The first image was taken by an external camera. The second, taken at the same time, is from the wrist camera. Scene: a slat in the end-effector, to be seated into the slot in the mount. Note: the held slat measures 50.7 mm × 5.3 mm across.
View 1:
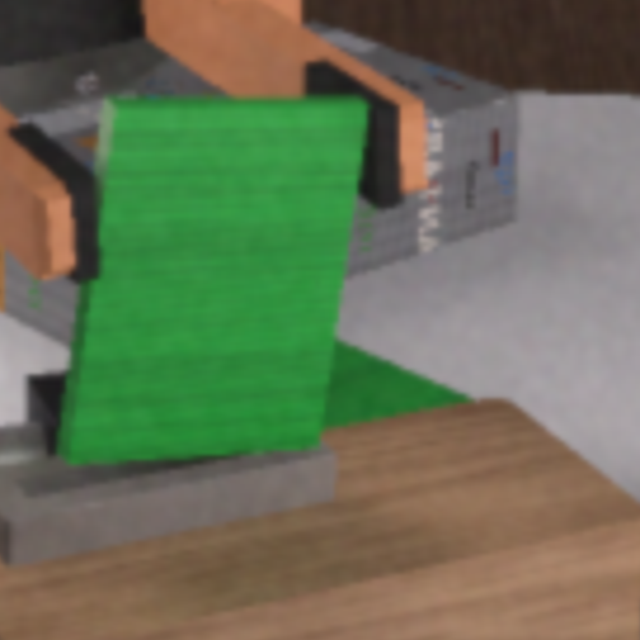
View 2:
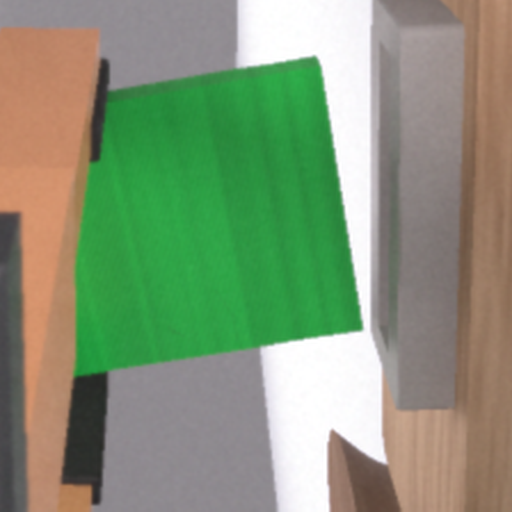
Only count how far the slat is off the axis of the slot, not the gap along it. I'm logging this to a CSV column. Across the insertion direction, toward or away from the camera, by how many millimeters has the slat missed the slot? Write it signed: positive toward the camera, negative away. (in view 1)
6.0
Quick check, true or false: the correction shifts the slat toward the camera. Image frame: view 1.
False
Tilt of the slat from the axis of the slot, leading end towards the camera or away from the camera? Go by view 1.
Towards
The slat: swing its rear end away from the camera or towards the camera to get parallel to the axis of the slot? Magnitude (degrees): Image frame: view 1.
Towards, 3 deg
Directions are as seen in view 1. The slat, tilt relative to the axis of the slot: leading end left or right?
Left
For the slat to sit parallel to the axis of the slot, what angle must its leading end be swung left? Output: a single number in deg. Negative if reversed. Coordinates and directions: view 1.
-7
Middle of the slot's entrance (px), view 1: (154, 463)
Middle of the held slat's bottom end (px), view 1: (190, 450)
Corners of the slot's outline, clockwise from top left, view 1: (13, 480), (274, 429), (291, 445), (28, 498)
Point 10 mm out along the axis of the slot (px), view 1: (154, 412)
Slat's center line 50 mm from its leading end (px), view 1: (226, 188)
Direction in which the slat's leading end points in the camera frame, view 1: [-0.14, 0.98, 0.17]
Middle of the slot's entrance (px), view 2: (383, 199)
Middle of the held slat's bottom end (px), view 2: (341, 195)
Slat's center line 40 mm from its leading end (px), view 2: (113, 233)
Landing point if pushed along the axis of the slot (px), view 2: (372, 194)
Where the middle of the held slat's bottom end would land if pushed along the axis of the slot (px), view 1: (189, 478)
